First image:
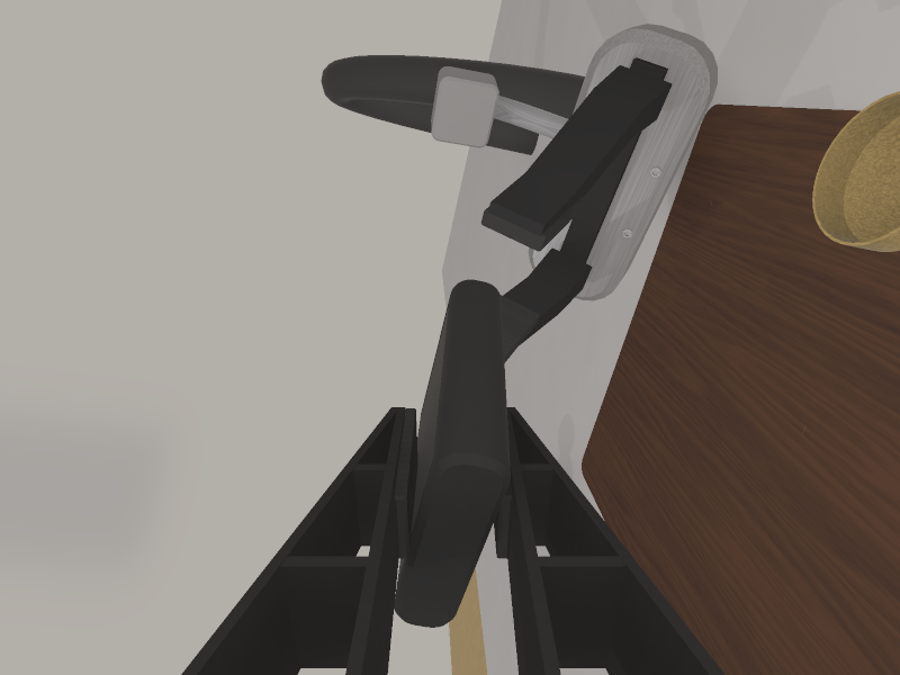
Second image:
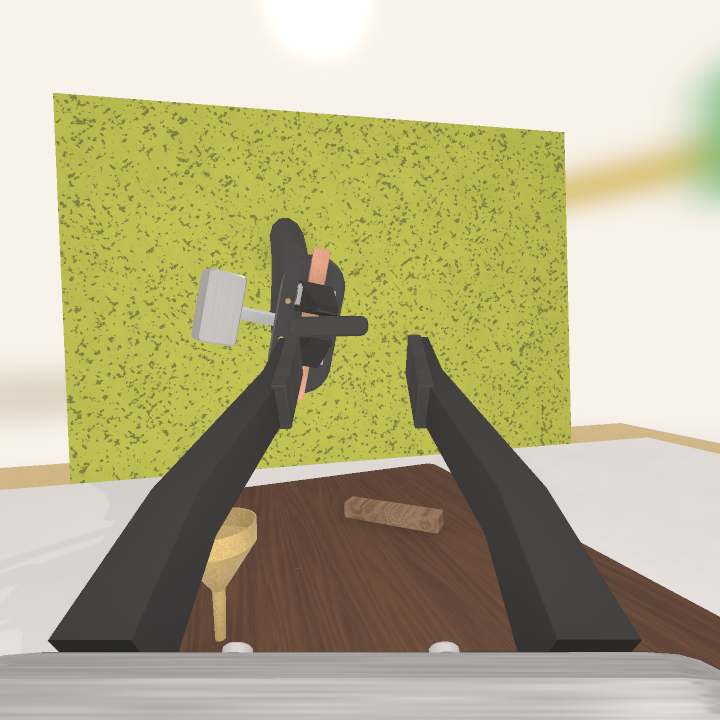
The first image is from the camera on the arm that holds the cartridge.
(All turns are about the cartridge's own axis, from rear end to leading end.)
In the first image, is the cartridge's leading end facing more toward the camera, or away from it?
Away
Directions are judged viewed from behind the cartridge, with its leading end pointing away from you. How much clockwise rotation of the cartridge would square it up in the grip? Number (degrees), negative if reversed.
-12
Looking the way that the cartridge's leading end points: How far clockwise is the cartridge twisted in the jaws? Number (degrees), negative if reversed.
+12
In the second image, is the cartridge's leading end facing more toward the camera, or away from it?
Toward
